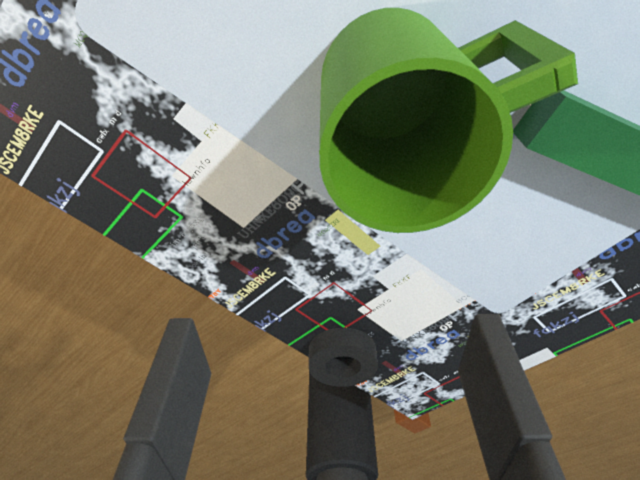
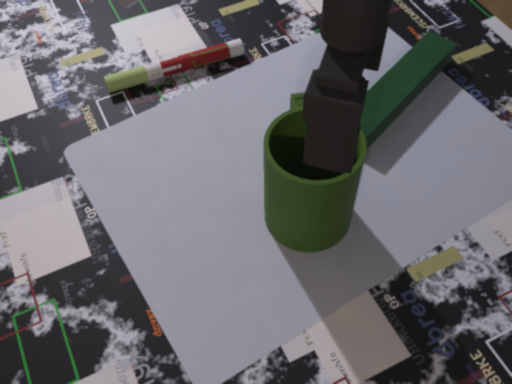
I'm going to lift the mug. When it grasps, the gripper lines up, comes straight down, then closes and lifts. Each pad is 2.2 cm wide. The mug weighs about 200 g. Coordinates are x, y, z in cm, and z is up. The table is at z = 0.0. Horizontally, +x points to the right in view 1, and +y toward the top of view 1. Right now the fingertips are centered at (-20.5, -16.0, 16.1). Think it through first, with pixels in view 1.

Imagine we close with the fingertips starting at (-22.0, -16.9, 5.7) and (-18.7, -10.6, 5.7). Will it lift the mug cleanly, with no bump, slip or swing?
Open fingertips: (298, 179) and (377, 38)
Their height above the table: 5.7 cm
Way in: a finger hits the mug at (393, 63).
Answer: No
